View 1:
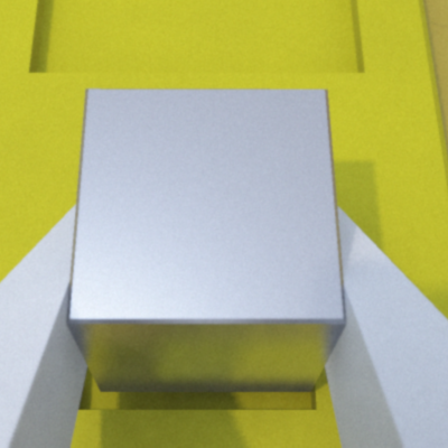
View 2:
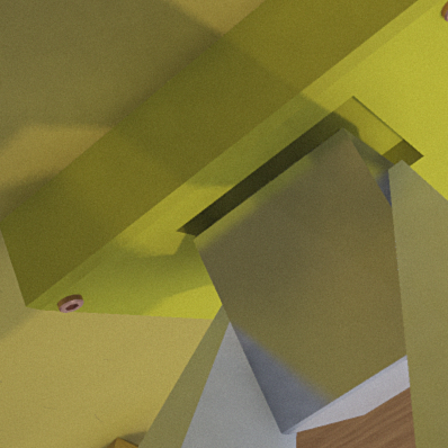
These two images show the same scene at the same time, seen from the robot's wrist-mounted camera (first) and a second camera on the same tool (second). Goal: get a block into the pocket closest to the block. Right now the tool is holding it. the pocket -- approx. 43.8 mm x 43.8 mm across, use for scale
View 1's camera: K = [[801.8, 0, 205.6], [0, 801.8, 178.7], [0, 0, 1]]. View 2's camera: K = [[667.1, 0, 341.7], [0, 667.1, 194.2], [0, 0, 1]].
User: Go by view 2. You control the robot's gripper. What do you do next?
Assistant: It's lined up and straight, so slide it straight in.
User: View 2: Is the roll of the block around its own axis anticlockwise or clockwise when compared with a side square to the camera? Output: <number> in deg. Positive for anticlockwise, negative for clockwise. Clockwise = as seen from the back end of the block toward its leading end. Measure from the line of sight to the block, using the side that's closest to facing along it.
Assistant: 18
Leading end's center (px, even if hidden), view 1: [205, 293]
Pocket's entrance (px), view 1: [195, 293]
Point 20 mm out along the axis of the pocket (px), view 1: [194, 254]
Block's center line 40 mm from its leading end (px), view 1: [206, 201]
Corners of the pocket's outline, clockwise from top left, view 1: [89, 191], [303, 191], [316, 409], [72, 409]
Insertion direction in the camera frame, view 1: [0.00, 0.46, 0.89]
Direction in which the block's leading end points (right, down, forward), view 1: [0.00, 0.46, 0.89]
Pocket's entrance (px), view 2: [312, 189]
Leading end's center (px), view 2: [308, 201]
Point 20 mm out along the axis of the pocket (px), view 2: [355, 267]
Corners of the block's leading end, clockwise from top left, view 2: [195, 236], [340, 127], [403, 172], [283, 257]
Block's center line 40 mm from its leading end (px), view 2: [399, 368]
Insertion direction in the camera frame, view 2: [-0.46, -0.80, 0.39]
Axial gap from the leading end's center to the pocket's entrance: 2.0 mm
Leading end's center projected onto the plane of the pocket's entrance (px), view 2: [304, 194]
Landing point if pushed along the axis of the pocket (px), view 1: [205, 296]
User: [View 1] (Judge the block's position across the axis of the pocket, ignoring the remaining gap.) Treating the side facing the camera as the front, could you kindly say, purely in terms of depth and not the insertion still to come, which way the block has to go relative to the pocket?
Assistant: Toward the back
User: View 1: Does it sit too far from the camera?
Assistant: No.
